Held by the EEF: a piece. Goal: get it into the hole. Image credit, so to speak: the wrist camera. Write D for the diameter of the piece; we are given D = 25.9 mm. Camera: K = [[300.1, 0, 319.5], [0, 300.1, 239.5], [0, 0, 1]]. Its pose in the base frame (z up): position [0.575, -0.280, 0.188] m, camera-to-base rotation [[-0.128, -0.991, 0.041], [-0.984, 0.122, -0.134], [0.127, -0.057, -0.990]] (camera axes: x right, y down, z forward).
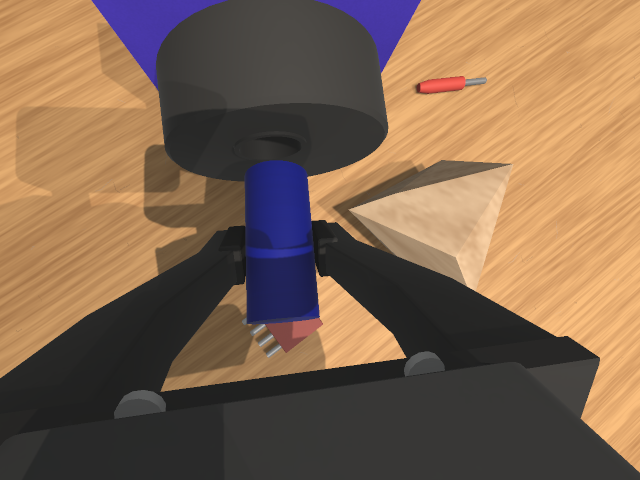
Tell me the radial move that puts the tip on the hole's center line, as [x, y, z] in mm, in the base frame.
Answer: [0.0, 0.8, -0.5]
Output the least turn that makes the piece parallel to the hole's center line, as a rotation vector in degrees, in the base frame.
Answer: [0, -15, 4]
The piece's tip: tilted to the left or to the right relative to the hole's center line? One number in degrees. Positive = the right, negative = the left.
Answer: 4
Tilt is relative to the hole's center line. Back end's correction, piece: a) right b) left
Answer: a
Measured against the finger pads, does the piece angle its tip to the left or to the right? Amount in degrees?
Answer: 1° right
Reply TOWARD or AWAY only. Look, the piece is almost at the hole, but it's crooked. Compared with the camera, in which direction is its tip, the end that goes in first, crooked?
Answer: AWAY
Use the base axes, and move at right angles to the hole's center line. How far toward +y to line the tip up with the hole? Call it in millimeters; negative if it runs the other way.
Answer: 0.8
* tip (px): (276, 177)
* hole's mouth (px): (271, 149)
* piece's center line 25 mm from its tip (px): (279, 234)
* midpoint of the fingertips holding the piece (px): (279, 239)
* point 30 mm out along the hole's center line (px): (279, 219)
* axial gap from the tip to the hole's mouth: 12.5 mm
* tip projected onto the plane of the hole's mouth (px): (272, 148)
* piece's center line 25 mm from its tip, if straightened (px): (283, 237)
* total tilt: 16°
